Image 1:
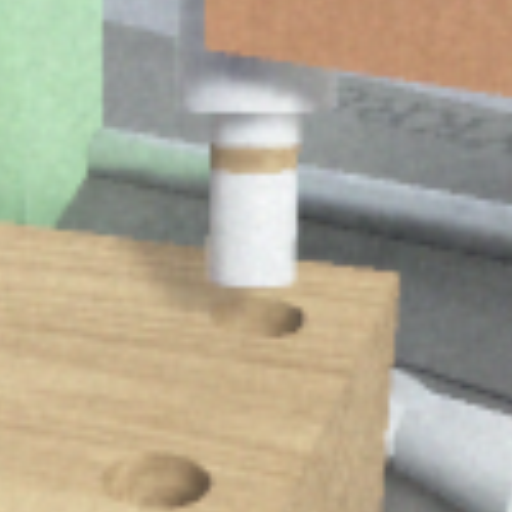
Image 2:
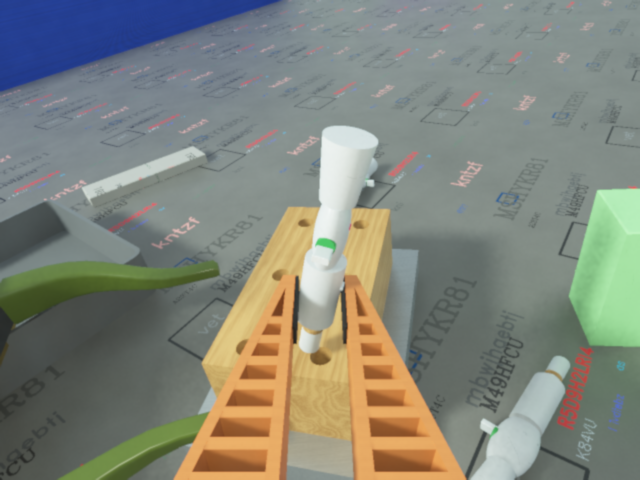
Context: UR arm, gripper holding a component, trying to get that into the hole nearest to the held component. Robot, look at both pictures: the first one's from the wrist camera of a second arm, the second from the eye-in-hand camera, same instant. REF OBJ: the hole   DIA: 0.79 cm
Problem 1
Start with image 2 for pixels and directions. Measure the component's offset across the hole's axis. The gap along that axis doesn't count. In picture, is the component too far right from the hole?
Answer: No
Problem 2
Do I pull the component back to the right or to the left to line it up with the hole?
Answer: right
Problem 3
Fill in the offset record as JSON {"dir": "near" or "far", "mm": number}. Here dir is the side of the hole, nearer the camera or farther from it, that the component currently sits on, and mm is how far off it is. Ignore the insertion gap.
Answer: {"dir": "far", "mm": 1.2}
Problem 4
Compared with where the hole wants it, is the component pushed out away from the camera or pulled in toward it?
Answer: Pushed out
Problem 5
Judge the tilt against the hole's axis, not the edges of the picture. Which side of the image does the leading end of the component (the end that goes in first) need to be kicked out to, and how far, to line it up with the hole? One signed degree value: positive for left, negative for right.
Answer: -16°
